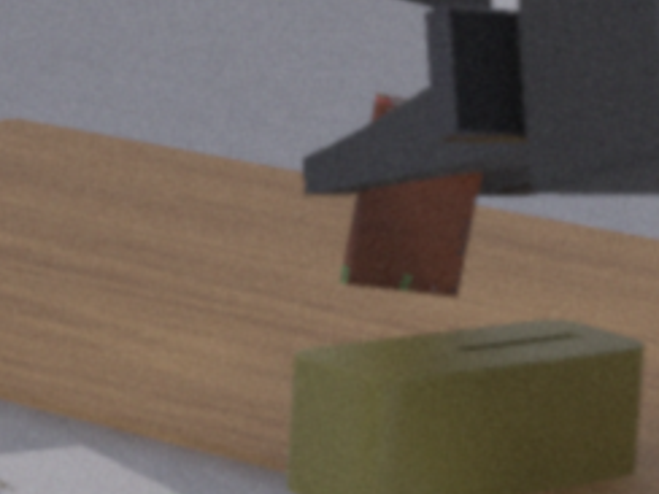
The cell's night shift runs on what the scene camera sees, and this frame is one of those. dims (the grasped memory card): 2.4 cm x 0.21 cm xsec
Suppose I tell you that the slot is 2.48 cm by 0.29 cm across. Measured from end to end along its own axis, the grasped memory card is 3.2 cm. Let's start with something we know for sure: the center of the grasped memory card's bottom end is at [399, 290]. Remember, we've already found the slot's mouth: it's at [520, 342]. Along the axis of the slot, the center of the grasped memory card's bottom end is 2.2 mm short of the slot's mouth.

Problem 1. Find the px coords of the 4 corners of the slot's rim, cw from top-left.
[455, 347], [571, 333], [583, 336], [467, 351]
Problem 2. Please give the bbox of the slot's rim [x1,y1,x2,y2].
[455, 333, 583, 351]
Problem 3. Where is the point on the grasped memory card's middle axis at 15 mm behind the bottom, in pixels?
[416, 203]
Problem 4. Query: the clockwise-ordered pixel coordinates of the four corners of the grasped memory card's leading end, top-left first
[338, 283], [449, 296], [457, 298], [346, 285]
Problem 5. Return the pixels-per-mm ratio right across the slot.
6.3
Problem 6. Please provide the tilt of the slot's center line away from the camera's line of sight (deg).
78°
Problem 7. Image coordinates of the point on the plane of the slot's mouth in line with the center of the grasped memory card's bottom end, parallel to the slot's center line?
[398, 303]
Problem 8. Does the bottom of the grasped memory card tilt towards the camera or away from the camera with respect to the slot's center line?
towards
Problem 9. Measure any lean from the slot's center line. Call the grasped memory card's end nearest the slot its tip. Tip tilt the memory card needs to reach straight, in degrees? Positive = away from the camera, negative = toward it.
+7°
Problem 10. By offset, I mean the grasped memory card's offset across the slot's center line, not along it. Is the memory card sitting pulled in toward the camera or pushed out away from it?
Pushed out away from the camera, 24.4 mm.
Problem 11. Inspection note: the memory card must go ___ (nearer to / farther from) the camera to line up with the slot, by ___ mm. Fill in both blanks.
Nearer to, 24.4 mm
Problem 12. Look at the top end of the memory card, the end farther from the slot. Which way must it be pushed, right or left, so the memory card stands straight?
Left
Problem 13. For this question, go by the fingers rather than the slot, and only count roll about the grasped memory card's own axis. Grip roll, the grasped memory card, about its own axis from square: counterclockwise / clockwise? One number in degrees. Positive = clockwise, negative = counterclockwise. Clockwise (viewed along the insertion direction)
-9
